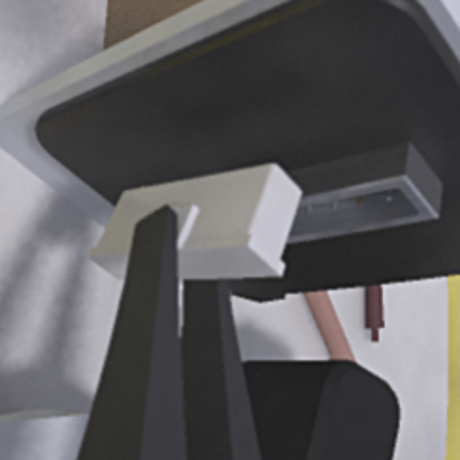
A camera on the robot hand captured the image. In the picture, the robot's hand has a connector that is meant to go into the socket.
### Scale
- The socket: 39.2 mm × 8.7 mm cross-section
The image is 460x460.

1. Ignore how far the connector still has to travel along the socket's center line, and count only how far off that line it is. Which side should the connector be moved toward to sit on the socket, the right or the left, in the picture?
right

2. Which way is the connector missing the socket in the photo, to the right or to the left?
It's missing it to the left.

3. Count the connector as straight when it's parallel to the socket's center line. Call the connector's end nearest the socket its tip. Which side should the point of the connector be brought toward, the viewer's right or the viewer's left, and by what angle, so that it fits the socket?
The viewer's left, 3°

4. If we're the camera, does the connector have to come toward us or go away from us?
away from us

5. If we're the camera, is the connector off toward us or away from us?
toward us

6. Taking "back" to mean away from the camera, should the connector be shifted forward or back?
back
